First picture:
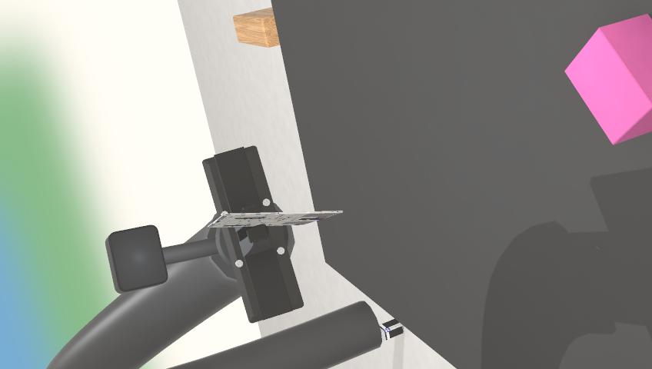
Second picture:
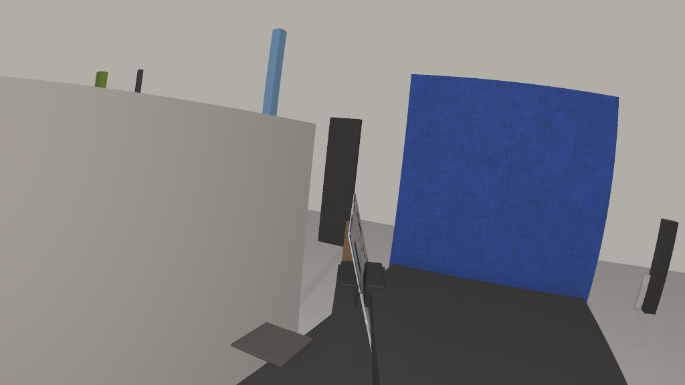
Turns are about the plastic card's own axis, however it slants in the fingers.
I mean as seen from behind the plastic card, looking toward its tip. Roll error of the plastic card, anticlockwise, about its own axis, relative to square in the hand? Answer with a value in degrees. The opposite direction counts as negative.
14.5

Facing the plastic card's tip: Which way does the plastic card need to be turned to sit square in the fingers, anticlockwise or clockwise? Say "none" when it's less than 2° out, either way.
anticlockwise

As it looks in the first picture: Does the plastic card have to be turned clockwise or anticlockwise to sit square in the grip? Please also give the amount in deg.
14.5° anticlockwise
